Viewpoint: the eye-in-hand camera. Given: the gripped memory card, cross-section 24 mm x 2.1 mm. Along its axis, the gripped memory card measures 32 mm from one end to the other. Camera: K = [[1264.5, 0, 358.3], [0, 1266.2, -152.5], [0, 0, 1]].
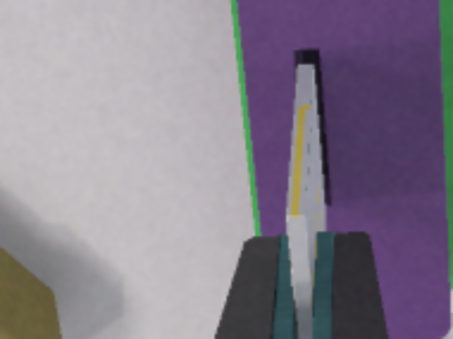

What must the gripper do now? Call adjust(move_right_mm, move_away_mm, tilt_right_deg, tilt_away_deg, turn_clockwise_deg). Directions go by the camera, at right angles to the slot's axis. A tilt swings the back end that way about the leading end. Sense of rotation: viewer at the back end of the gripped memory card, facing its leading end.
adjust(0.1, 0.2, 0, 1, 0)
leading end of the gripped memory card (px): (312, 141)
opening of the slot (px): (313, 130)
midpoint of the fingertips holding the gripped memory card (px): (309, 250)
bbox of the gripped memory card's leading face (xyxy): [297, 63, 325, 215]
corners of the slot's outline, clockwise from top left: (294, 50), (319, 49), (331, 206), (307, 207)
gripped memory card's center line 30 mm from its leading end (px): (304, 293)
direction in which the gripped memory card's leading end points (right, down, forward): [-0.01, -0.35, 0.94]
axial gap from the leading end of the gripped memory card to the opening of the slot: 2.8 mm
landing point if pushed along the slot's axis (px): (312, 129)
